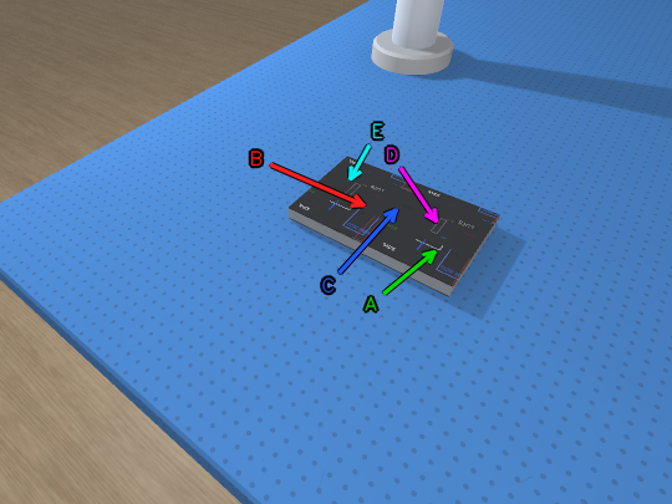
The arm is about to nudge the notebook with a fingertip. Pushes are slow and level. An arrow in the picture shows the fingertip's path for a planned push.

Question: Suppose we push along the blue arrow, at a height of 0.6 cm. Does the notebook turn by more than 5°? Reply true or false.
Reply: false
